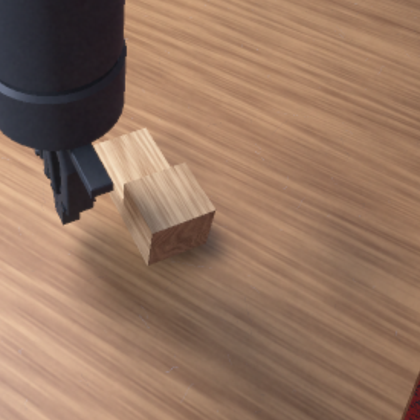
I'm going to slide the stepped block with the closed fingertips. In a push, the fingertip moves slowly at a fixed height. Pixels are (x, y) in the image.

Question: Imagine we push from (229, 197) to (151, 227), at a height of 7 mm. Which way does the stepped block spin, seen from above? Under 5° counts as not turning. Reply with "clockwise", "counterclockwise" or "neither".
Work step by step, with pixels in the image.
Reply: In the image, it goes mostly left.
The center of mass is at (153, 197). Projected to the push's height, it's at (152, 204).
The push's line passes below the center of mass.
Pushing left, below the center of mass, turns it clockwise.
Answer: clockwise
